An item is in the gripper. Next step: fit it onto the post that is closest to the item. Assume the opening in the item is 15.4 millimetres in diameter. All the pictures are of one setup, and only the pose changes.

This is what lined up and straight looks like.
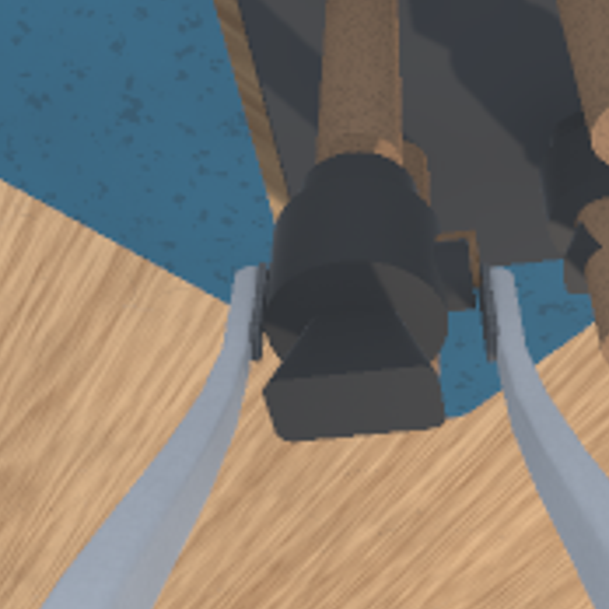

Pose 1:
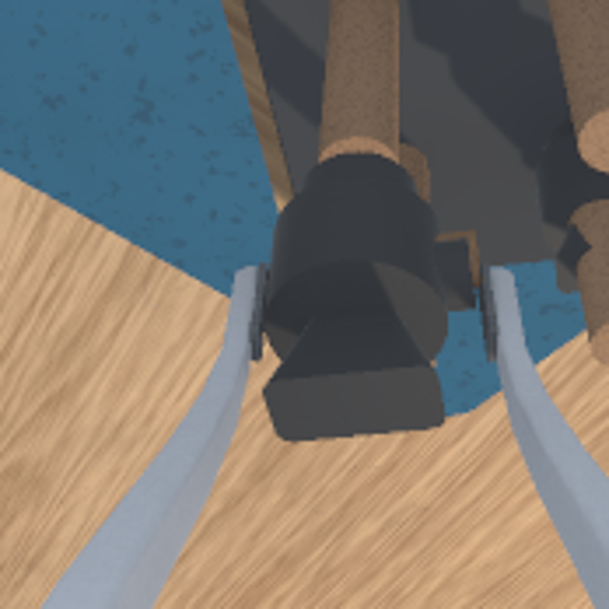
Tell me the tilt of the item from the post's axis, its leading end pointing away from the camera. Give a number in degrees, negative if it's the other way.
0
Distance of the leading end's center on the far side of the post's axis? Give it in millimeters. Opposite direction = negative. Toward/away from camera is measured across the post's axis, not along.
-6.9
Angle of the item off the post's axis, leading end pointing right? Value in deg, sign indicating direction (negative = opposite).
-1

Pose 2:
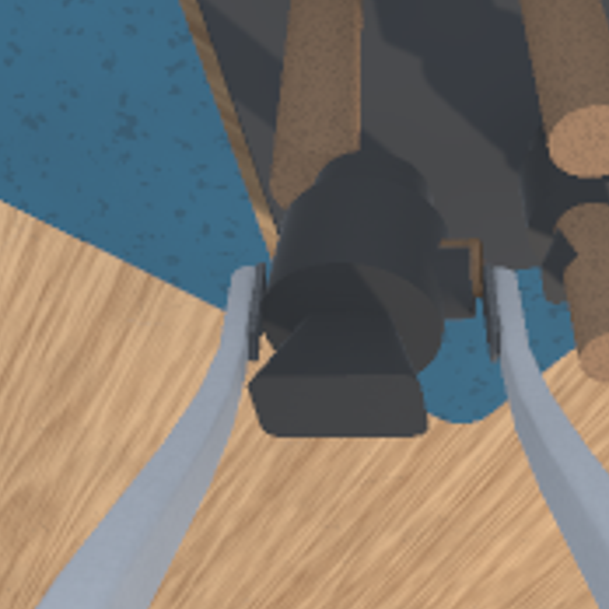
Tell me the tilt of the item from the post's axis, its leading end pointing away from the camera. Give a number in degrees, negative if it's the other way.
-2
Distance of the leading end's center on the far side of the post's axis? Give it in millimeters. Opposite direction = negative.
-1.0
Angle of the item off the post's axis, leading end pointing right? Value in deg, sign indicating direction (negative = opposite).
+6

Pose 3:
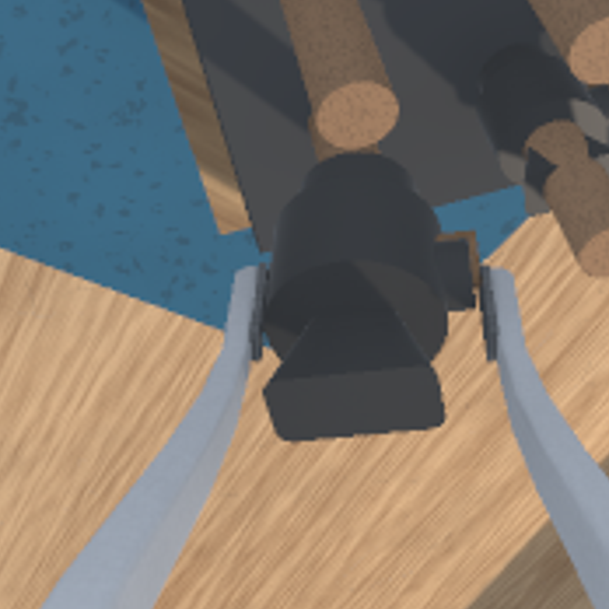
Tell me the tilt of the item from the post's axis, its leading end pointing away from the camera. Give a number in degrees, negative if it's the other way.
+4
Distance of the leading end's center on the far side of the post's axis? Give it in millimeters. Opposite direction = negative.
+1.0
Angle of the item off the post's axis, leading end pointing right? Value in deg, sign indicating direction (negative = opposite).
+12
